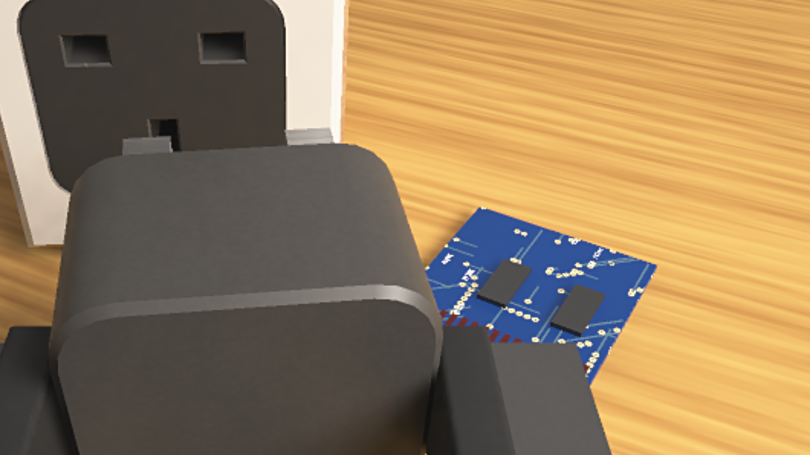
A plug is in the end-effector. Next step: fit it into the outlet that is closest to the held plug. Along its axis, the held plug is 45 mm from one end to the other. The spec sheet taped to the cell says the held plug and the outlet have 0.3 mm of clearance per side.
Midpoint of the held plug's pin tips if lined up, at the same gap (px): (147, 201)
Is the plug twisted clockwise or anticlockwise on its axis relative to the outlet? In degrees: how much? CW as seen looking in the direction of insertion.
0°
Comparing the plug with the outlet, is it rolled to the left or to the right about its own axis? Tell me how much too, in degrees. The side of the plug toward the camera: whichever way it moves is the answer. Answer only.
0°
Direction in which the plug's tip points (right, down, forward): [-0.11, -0.69, 0.72]
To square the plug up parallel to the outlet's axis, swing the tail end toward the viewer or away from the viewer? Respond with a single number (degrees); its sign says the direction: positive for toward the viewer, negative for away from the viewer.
-1
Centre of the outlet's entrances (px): (160, 103)
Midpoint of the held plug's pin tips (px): (232, 202)
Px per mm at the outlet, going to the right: 6.0
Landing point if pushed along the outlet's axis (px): (233, 104)
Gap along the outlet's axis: 29.6 mm
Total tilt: 4°
